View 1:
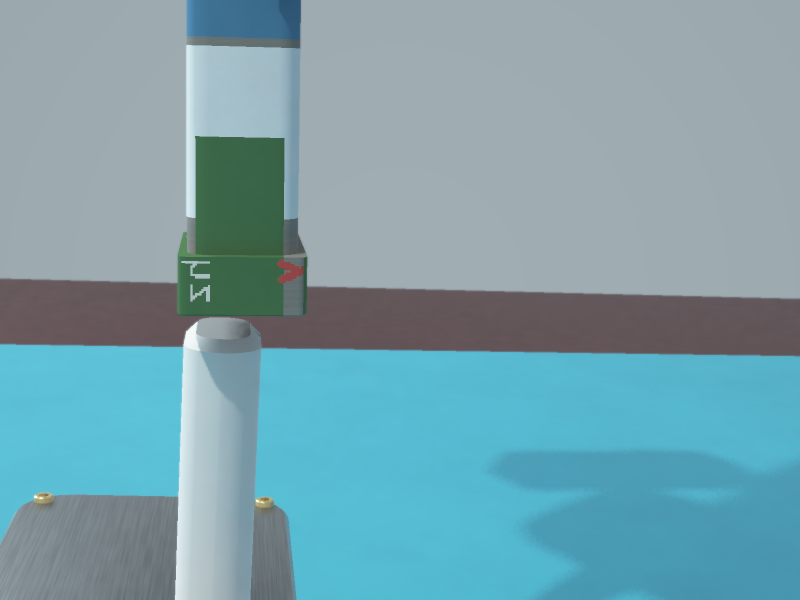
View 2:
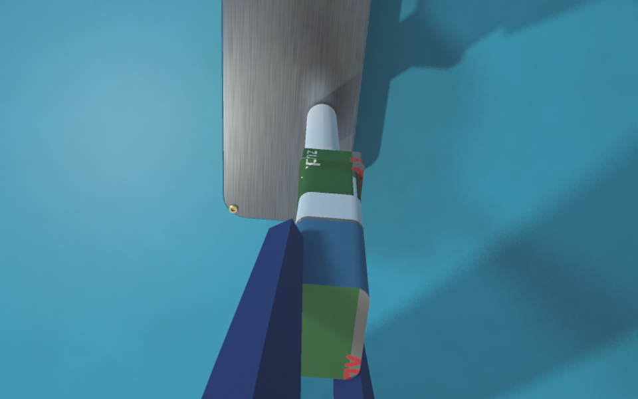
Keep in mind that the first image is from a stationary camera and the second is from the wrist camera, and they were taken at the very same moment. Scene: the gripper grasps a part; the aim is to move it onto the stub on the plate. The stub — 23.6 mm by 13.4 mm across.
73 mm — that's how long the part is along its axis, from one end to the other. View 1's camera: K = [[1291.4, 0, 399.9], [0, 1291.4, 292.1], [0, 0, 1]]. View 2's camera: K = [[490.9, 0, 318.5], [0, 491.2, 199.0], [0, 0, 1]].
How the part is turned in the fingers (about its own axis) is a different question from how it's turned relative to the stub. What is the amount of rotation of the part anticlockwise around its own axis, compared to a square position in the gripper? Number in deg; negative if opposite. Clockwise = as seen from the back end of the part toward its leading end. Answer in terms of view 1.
-30.2

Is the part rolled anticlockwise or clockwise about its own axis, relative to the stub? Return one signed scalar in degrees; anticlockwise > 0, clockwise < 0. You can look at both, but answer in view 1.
0.7

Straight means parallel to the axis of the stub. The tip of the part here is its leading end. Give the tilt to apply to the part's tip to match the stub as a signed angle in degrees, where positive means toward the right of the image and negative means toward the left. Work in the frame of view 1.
-2.0°

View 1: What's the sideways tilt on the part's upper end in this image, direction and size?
Left, 2.0°

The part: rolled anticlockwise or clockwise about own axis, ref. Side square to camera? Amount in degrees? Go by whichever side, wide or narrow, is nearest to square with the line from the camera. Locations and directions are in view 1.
Anticlockwise, 0.7°

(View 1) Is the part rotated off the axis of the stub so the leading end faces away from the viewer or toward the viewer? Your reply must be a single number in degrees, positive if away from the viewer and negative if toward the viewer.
0.3

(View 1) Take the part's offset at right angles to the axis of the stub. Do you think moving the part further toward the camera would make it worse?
Yes

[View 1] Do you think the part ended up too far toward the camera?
Yes
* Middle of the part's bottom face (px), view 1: (241, 299)
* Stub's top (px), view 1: (223, 327)
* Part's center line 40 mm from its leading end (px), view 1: (242, 68)
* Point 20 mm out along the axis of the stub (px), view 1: (227, 216)
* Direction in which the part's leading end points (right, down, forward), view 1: [-0.03, 0.98, 0.17]
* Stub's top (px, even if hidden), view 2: (321, 178)
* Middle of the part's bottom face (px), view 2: (329, 190)
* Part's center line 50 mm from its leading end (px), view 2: (325, 274)
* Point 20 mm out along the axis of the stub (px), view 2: (321, 203)
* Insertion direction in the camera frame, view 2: [0.00, -0.45, 0.89]
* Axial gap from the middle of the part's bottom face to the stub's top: 5.7 mm
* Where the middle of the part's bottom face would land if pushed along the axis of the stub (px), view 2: (328, 184)
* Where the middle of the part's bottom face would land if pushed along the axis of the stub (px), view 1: (240, 330)

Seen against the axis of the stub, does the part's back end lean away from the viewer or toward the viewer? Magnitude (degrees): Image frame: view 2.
Away, 0.1°
